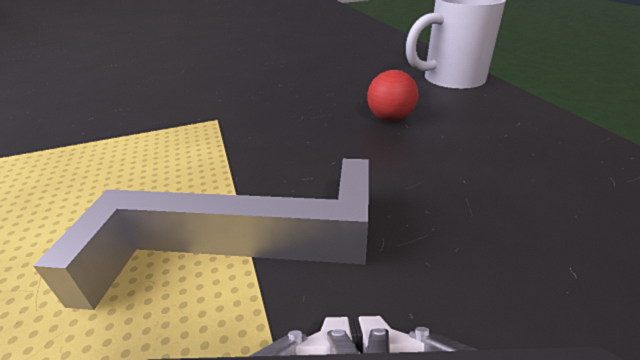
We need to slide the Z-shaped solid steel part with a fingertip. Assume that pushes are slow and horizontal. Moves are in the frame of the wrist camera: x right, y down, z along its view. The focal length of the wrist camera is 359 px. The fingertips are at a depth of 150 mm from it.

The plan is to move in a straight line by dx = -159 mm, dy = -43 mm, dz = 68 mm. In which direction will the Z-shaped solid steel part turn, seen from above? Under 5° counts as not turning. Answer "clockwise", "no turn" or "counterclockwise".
clockwise
